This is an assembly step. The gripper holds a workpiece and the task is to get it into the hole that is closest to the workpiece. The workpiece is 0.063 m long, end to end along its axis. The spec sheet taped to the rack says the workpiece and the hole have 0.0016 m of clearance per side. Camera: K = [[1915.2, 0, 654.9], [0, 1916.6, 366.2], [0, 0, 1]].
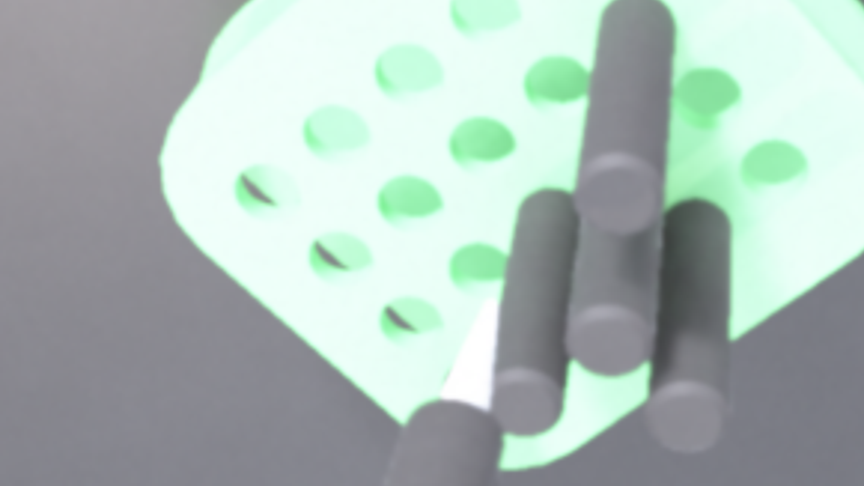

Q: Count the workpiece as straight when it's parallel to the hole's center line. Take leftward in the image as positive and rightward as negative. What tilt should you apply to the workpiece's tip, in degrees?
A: 3°

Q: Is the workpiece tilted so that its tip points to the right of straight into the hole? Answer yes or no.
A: yes

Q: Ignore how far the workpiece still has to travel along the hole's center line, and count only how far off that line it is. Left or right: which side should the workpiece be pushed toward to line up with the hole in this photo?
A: right

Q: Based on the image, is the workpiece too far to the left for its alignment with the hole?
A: Yes

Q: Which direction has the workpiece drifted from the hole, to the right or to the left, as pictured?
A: It has drifted to the left.
